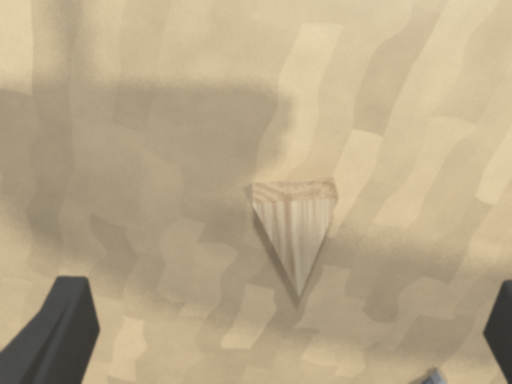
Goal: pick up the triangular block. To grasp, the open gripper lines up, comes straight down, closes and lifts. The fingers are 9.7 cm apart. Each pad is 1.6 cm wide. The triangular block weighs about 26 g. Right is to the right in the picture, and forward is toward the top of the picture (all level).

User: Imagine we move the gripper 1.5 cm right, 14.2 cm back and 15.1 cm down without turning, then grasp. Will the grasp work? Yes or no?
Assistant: Yes

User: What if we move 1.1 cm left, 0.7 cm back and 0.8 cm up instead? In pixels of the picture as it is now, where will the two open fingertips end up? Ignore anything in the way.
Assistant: (45, 350) and (453, 354)

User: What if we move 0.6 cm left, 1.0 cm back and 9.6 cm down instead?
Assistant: (149, 154) and (377, 156)
